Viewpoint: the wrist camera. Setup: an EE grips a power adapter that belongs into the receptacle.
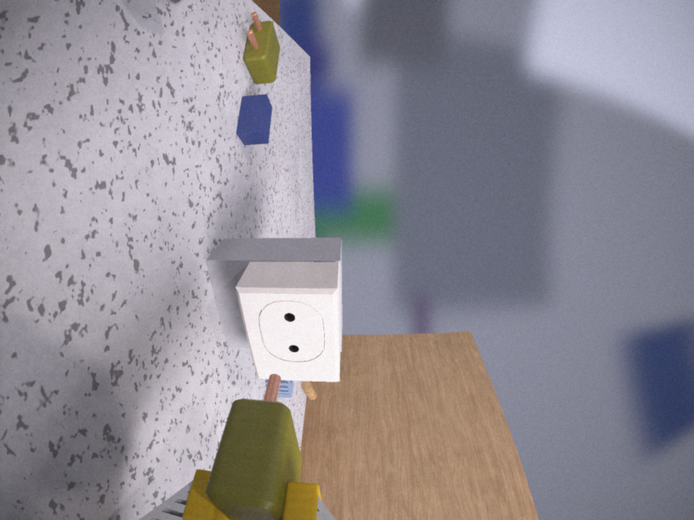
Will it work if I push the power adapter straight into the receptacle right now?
Yes. It's lined up and straight, so guide it straight in.
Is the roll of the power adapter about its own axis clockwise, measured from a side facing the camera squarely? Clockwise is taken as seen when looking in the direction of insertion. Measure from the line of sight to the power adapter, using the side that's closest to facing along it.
No
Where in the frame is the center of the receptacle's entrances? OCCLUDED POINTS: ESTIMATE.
(291, 333)
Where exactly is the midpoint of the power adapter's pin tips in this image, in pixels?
(279, 393)
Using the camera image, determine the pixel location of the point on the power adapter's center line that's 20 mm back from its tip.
(270, 437)
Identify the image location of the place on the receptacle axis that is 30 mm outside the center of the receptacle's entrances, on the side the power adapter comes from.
(281, 383)
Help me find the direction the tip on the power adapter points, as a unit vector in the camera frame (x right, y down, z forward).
[0.01, -0.46, 0.89]
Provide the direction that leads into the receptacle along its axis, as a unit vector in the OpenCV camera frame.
[0.00, -0.46, 0.89]
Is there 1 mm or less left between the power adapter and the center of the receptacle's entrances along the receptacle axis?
No
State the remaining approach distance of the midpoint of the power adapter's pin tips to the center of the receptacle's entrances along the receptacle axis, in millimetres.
35 mm
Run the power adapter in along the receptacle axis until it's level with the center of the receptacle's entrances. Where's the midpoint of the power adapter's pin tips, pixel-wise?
(291, 334)
